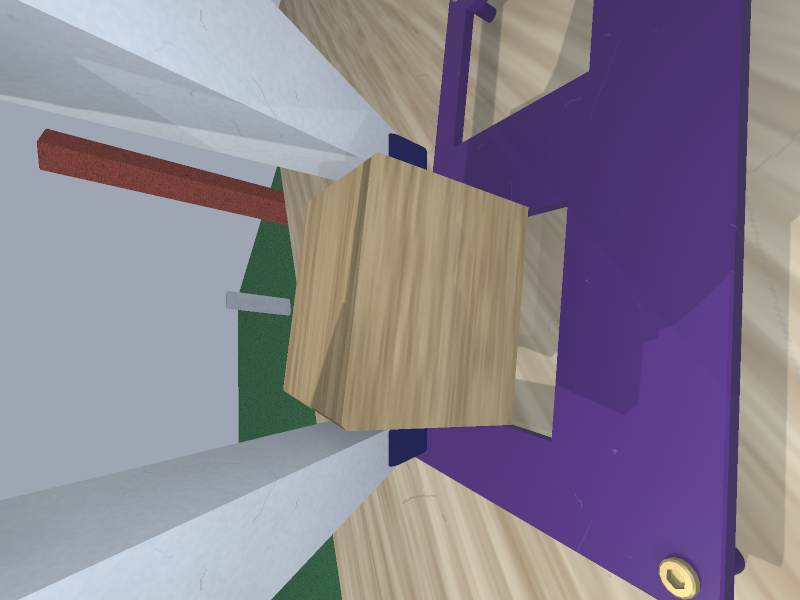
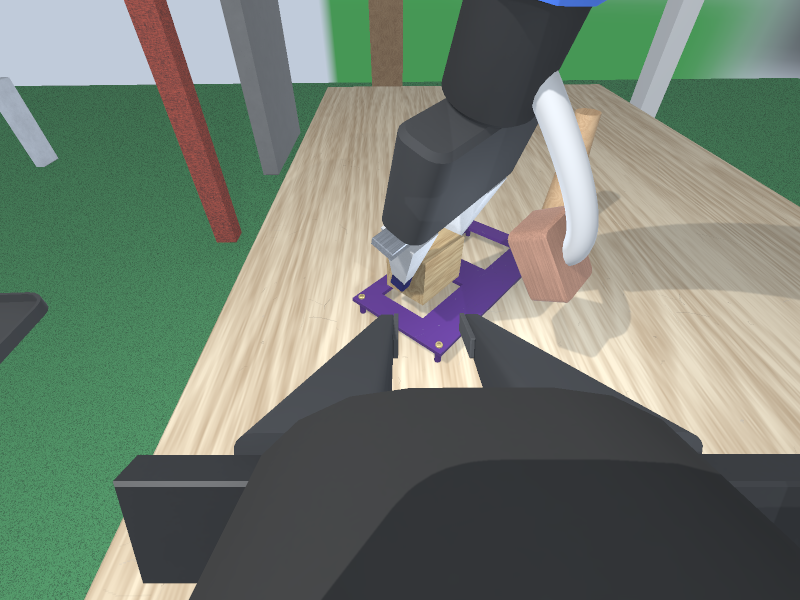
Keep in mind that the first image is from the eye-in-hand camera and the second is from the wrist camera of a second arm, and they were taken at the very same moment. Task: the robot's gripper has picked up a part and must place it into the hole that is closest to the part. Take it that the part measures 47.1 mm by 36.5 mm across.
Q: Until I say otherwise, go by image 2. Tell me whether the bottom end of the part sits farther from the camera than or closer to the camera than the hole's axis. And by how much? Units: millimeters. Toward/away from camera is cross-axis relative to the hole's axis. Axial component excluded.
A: 0.2 mm closer

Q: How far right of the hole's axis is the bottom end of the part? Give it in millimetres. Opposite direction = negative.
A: 0.1
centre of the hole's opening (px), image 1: (491, 316)
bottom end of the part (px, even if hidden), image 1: (466, 313)
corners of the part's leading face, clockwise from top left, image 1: (434, 236), (527, 212), (511, 420), (419, 391)
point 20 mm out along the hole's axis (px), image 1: (429, 307)
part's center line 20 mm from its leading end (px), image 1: (400, 303)
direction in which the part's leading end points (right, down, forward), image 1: [0.85, 0.13, 0.51]
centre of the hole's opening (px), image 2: (422, 288)
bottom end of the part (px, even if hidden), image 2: (423, 280)
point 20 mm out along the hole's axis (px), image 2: (423, 269)
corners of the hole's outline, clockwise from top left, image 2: (381, 293), (422, 263), (462, 284), (422, 318)
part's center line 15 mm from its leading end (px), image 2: (424, 266)
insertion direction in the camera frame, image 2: [0.01, 0.74, 0.67]
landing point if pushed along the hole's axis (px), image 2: (422, 289)
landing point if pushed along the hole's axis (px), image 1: (492, 316)
